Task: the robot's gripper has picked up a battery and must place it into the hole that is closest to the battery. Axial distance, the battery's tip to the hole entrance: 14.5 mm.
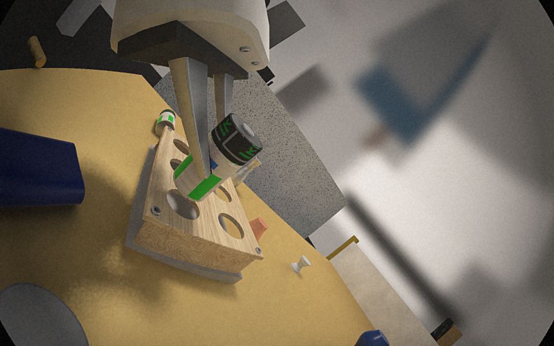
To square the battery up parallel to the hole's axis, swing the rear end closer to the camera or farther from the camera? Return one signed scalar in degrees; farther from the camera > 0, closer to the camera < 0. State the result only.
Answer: 9
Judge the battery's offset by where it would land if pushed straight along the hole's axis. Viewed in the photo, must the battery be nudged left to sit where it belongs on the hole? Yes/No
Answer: No
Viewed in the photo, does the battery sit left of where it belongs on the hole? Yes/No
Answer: Yes
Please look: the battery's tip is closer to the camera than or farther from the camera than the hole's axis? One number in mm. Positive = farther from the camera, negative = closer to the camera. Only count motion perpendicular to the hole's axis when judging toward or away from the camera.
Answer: -1
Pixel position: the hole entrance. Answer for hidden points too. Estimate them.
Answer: x=183, y=203
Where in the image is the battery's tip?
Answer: x=189, y=184
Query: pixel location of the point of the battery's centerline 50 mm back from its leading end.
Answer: x=247, y=130
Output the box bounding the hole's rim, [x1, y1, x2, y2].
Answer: [166, 189, 199, 219]
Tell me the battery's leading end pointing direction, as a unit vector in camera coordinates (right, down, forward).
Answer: [-0.77, 0.59, 0.25]
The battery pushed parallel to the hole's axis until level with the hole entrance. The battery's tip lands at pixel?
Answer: x=177, y=199
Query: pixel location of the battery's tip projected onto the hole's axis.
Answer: x=195, y=189
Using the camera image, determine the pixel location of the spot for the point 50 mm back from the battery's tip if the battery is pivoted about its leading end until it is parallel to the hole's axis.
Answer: x=243, y=123
